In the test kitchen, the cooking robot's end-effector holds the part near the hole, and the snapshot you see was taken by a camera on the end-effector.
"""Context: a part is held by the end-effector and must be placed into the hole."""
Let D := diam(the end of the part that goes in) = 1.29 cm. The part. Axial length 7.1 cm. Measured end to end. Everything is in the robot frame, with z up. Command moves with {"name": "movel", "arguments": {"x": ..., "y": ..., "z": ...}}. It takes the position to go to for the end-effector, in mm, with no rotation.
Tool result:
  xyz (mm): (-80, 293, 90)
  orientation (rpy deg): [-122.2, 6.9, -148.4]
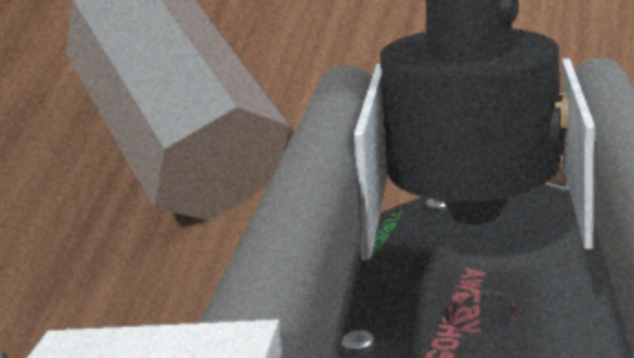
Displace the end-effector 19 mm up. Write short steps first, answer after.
Now at (-80, 293, 90)
Move by (0, 0, 19)
x: -80 + 0 = -80
y: 293 + 0 = 293
z: 90 + 19 = 109
=> {"name": "movel", "arguments": {"x": -80, "y": 293, "z": 109}}
